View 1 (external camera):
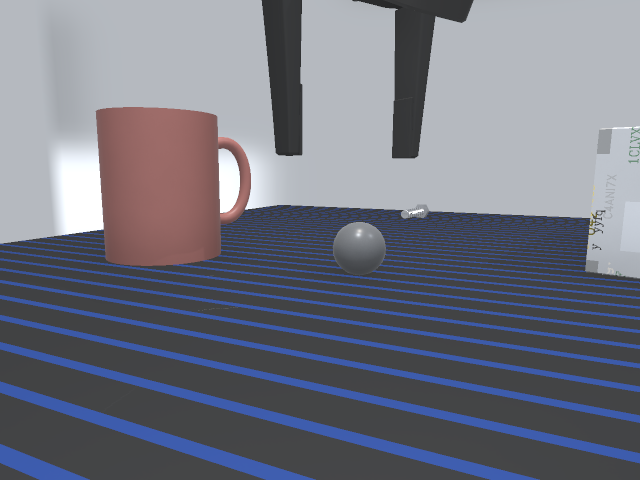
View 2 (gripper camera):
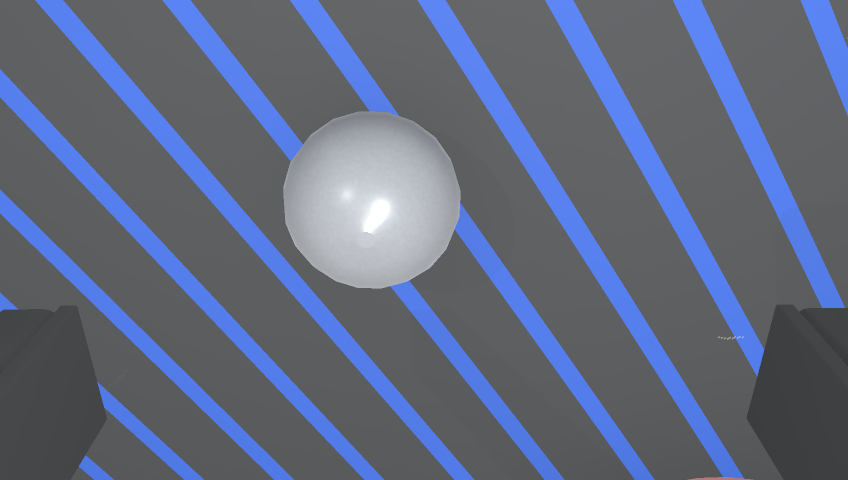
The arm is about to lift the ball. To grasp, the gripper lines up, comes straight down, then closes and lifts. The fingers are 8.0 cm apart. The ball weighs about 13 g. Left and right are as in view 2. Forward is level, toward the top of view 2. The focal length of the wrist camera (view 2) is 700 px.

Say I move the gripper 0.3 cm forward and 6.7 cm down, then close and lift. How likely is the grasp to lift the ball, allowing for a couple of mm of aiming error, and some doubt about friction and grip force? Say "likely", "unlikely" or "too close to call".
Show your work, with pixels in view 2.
Open fingertips: (229, 153) and (622, 153)
Their height above the table: 1.0 cm
Way in: clear.
The fingers overlap it by 2.5 cm from their tips.
Width at the pads: 3.4 cm
Once gripped, the pads press on it head-on.
Weight: about 13 g
Center of mass: (372, 200), 0.7 cm horizontally from the middle of where it's gripped
The pads can hold that.
Answer: likely
